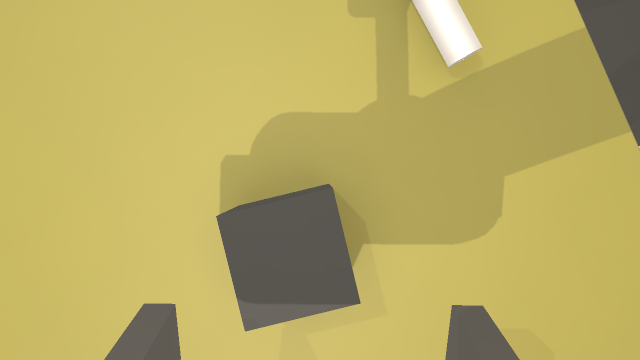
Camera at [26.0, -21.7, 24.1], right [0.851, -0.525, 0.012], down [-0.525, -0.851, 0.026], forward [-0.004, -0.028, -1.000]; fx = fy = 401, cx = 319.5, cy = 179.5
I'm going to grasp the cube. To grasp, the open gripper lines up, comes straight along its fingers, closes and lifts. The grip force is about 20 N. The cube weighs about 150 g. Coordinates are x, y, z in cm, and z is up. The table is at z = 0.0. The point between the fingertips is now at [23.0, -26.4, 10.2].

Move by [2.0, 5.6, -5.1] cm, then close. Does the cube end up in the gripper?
No.

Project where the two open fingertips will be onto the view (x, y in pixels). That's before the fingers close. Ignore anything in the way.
[190, 163] and [387, 165]
